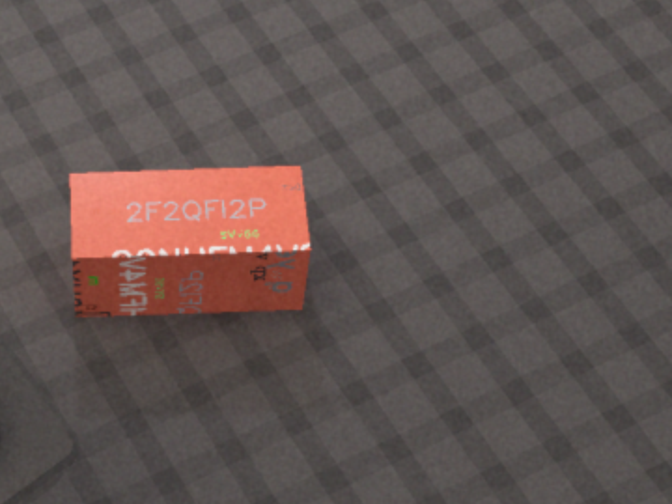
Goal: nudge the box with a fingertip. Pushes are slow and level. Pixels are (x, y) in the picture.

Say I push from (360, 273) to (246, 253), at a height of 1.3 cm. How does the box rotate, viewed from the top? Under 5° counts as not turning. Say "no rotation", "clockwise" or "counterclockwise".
no rotation
